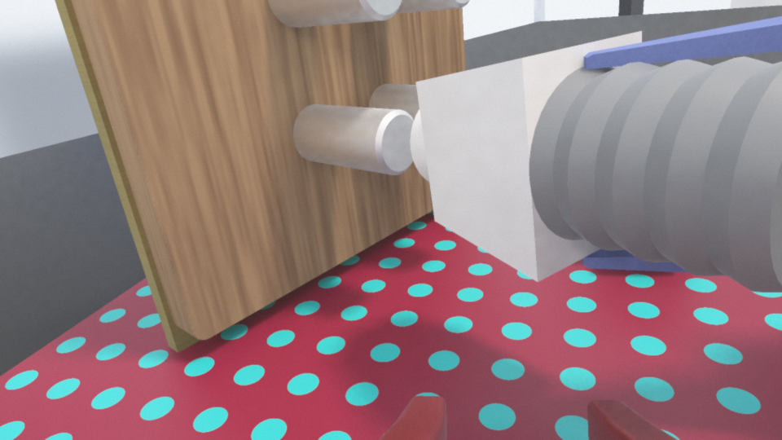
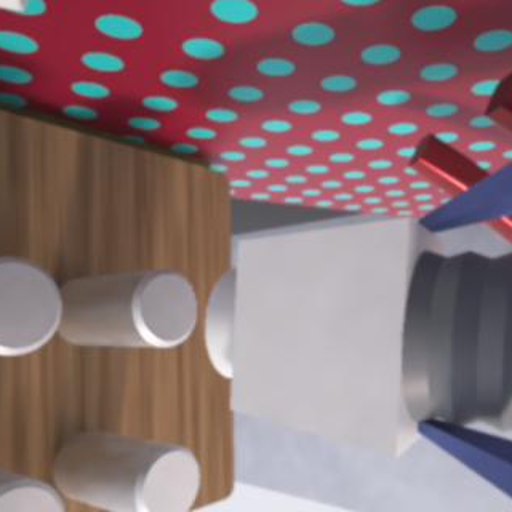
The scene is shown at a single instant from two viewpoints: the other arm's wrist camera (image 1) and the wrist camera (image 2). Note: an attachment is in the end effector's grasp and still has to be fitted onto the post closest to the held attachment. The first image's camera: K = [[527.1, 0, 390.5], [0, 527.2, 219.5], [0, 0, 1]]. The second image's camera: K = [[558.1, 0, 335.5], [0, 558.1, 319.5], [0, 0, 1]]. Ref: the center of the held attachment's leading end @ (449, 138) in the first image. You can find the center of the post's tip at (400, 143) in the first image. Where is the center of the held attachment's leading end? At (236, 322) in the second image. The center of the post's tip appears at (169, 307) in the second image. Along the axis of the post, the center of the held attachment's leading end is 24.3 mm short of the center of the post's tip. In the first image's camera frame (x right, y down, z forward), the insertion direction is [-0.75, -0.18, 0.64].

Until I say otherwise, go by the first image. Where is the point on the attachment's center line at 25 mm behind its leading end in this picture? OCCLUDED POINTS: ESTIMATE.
(505, 145)

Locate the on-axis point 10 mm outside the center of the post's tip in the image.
(422, 145)

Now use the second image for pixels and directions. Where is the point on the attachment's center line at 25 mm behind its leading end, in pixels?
(318, 328)

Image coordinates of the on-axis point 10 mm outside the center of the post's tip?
(191, 306)

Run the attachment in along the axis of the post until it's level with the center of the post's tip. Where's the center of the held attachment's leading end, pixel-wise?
(180, 323)

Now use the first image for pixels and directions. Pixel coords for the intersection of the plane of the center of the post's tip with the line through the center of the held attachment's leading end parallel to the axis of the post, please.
(392, 132)

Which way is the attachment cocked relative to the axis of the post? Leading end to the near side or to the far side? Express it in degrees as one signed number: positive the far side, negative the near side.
15

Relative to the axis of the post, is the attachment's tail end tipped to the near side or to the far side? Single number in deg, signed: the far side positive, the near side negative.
-15

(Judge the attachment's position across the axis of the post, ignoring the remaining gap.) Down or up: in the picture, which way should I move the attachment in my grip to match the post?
down

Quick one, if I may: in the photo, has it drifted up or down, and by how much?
Up, 3 mm

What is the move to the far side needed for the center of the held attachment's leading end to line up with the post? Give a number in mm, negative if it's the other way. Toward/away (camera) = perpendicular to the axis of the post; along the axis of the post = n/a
5

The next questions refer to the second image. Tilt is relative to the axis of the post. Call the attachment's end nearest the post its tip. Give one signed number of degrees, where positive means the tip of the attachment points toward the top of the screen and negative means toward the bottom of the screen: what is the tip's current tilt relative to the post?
5

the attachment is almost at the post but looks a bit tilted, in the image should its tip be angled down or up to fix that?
its tip should be angled down.
